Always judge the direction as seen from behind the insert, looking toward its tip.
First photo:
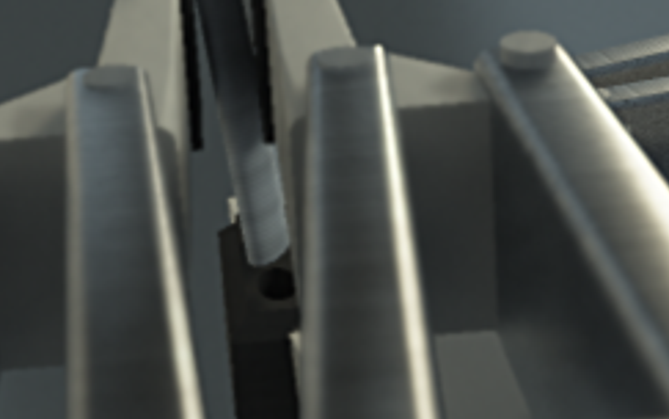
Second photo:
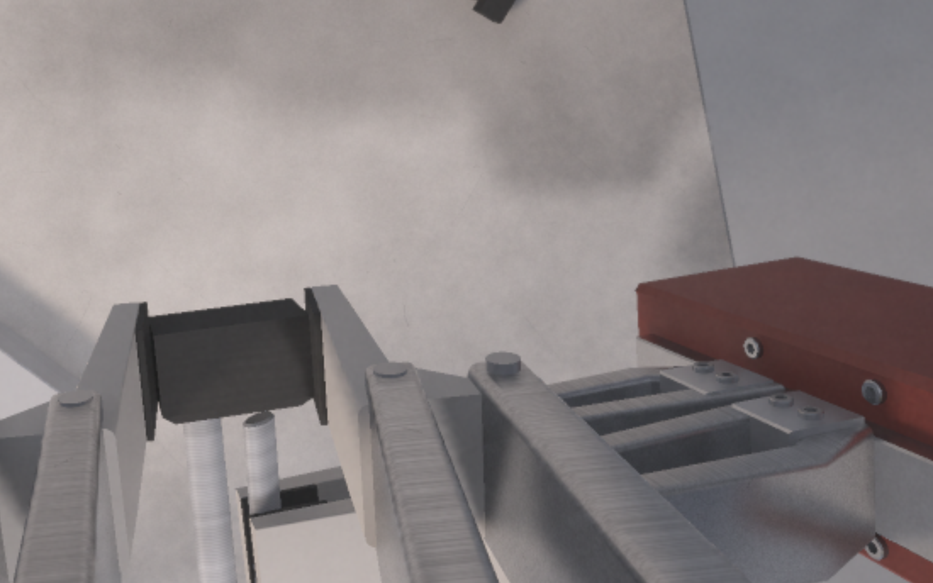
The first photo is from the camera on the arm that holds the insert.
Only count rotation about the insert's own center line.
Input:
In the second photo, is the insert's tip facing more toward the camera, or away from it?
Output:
toward
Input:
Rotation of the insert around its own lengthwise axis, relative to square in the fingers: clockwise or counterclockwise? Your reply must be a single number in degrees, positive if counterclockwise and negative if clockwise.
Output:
-29.9
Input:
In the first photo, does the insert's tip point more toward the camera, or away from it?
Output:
away
